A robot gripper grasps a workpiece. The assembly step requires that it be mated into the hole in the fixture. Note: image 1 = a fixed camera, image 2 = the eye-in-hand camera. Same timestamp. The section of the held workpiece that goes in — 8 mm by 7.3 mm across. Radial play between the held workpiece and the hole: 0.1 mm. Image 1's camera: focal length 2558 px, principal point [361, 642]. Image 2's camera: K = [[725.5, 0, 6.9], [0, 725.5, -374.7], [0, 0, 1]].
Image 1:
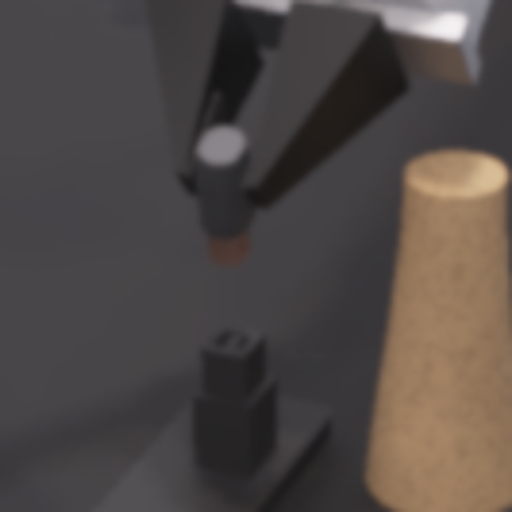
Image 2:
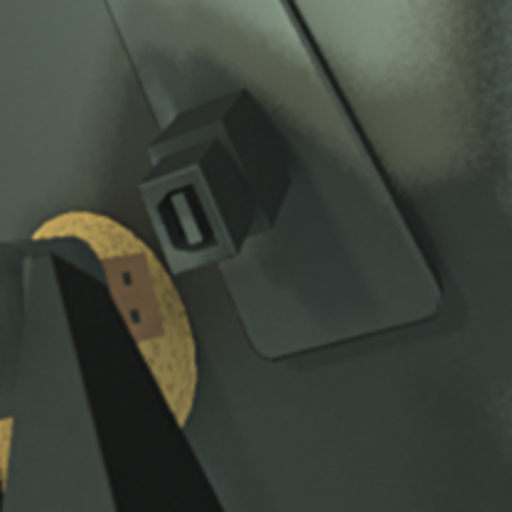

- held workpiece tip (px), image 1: [231, 253]
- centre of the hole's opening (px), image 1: [232, 339]
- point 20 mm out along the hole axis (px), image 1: [231, 265]
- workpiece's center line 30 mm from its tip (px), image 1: [223, 164]
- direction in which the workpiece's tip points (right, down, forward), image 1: [0.01, 0.54, 0.84]
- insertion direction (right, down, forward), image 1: [-0.01, 0.81, 0.59]
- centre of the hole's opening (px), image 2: [184, 220]
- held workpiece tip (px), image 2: [134, 298]
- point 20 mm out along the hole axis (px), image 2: [142, 286]
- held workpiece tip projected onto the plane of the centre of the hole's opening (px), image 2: [184, 220]
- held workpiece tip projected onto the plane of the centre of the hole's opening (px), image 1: [233, 339]

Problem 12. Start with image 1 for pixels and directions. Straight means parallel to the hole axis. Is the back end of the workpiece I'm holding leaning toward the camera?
Yes.

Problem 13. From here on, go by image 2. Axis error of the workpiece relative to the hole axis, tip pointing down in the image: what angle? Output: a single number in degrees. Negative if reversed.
+15

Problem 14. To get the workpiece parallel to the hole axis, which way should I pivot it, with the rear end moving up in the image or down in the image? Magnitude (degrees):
down, 15°
